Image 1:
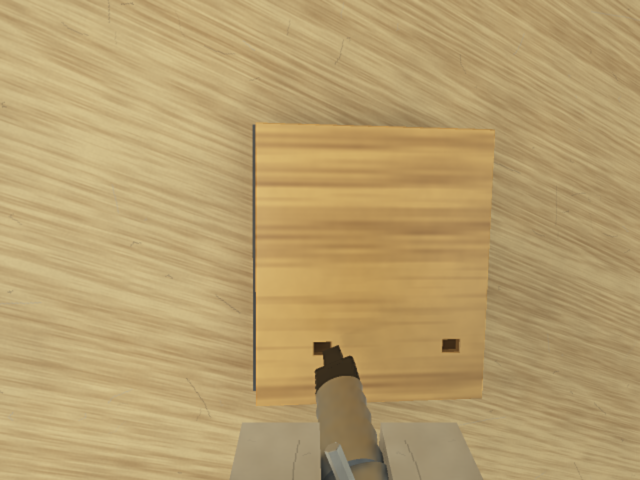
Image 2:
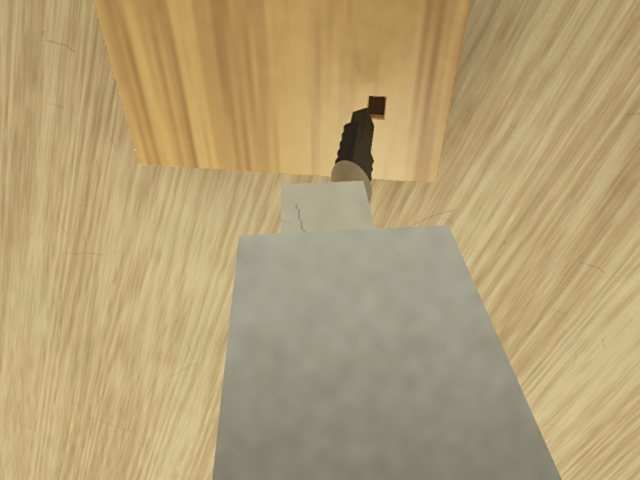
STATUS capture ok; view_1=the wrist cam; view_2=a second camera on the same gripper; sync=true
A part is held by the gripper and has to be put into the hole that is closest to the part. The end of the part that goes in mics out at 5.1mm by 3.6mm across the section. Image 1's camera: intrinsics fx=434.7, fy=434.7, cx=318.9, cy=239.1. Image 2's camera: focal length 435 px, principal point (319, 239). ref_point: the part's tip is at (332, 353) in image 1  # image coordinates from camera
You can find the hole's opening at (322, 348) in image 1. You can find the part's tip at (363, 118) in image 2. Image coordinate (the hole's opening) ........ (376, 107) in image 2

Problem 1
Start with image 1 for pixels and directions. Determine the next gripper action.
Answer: Tilt the part's rear end 4 degrees to the right and 3 degrees further from the camera, pivoting on its leading end. Turn it 23 degrees clockwise, as seen from its rear end. Shift the part 2.6 mm to the left and 2.1 mm further from the camera. Then guide it straight in.

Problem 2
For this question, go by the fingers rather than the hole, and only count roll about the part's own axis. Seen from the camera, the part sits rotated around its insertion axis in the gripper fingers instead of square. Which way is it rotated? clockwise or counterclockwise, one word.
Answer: counterclockwise
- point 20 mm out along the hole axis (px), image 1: (330, 373)
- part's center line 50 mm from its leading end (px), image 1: (347, 444)
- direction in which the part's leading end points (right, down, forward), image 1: [-0.02, -0.06, 1.00]
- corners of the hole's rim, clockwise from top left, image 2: (368, 96), (385, 97), (383, 119), (367, 118)
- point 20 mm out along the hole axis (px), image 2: (374, 140)
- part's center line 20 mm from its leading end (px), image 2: (355, 164)
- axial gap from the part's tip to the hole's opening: 12.1 mm
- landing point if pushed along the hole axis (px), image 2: (365, 100)
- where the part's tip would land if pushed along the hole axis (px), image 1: (327, 339)
